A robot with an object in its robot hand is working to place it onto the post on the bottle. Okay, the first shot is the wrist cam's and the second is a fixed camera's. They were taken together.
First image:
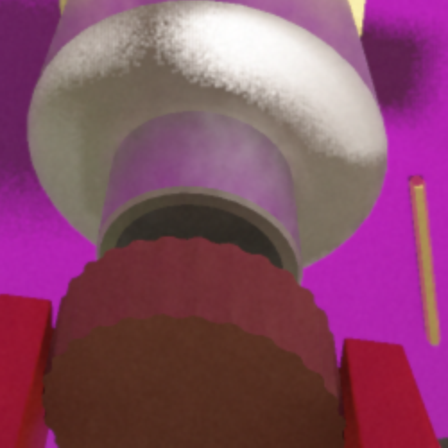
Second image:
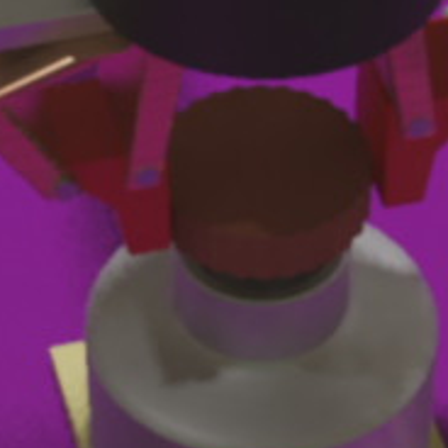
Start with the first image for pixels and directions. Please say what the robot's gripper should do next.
It's lined up and straight, so guide it straight on.
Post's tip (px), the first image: [197, 269]
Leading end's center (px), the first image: [193, 339]
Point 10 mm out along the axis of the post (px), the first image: [194, 330]
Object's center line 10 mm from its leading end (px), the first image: [189, 414]
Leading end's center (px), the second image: [261, 200]
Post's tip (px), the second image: [261, 238]
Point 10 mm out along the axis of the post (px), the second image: [262, 202]
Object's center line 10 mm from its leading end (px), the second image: [262, 163]
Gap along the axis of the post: 11.1 mm
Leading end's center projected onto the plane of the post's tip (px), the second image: [261, 240]
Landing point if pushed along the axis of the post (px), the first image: [196, 270]
